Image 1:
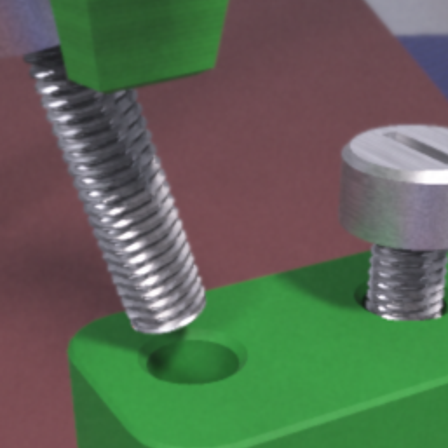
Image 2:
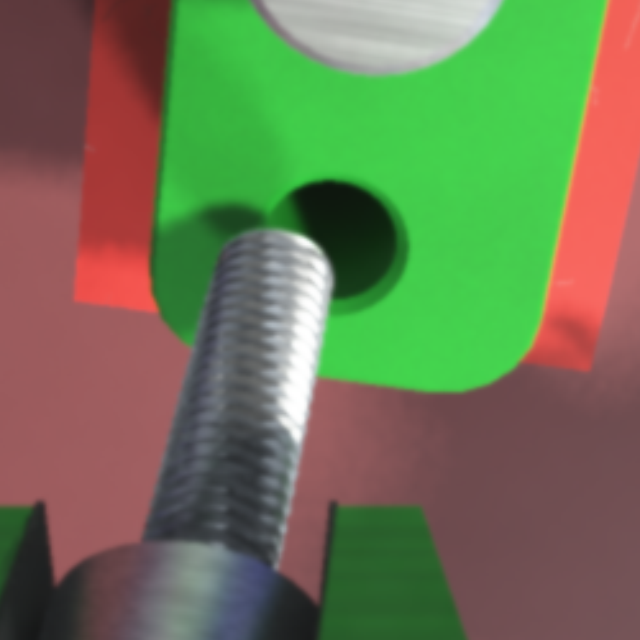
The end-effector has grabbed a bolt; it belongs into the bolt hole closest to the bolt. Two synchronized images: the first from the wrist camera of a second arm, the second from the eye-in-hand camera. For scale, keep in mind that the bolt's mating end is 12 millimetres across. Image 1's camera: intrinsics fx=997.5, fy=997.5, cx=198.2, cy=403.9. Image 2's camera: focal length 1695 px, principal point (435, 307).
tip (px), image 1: (169, 311)
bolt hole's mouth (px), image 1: (192, 355)
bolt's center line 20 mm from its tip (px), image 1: (124, 191)
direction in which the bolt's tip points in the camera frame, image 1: [0.28, 0.75, 0.60]
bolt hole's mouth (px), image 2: (330, 245)
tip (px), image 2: (274, 270)
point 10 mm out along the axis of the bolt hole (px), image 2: (324, 289)
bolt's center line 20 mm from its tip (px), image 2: (241, 416)
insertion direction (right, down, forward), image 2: [0.00, -0.45, 0.89]
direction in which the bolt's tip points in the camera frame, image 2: [0.08, -0.67, 0.73]
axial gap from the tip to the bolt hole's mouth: 5 mm
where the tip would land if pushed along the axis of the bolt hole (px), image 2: (279, 248)
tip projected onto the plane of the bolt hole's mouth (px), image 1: (170, 342)

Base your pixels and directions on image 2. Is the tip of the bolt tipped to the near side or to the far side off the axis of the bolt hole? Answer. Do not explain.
near side

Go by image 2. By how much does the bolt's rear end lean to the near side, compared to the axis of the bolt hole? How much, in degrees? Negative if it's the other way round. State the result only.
-16

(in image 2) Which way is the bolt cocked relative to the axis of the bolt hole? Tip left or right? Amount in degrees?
2° right

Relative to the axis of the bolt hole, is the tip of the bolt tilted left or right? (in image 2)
right

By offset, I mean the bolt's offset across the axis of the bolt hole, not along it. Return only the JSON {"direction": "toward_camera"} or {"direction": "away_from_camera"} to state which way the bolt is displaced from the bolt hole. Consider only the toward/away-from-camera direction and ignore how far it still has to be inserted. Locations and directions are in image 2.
{"direction": "away_from_camera"}

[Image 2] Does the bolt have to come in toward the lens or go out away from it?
in

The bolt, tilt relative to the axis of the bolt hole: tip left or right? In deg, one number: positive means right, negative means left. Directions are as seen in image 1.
16
